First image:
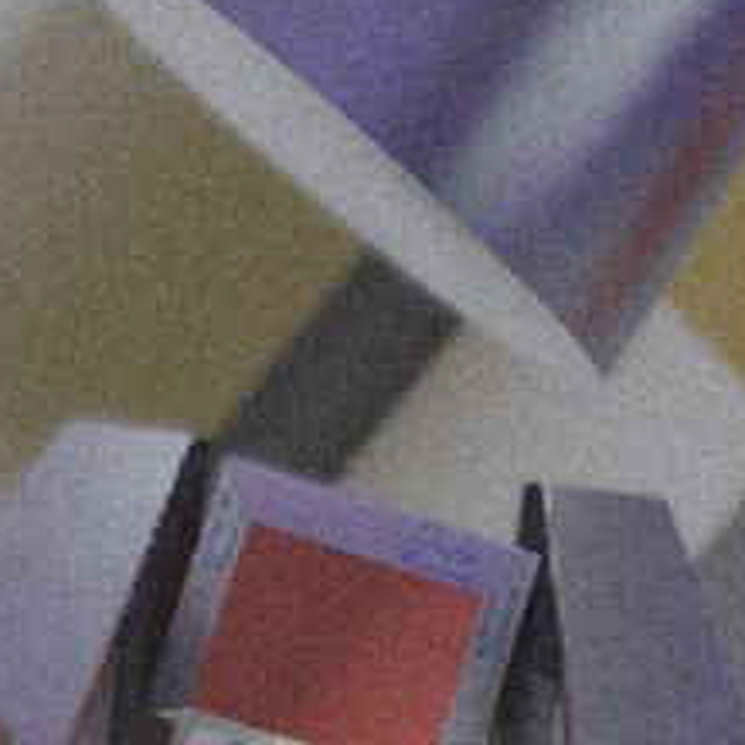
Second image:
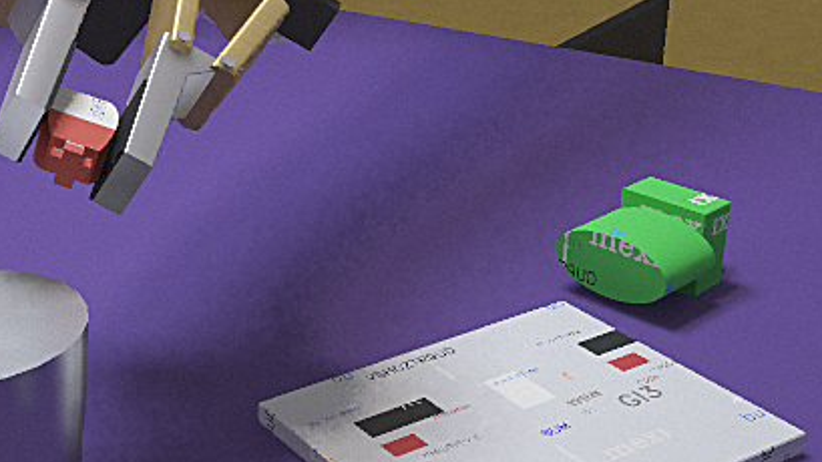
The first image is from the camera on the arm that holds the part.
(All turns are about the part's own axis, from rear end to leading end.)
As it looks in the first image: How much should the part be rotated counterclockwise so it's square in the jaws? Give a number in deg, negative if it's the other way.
10.0
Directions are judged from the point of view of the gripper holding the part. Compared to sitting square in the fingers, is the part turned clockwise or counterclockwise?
clockwise
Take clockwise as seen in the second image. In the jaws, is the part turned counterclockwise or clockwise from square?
counterclockwise
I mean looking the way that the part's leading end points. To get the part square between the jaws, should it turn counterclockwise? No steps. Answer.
yes
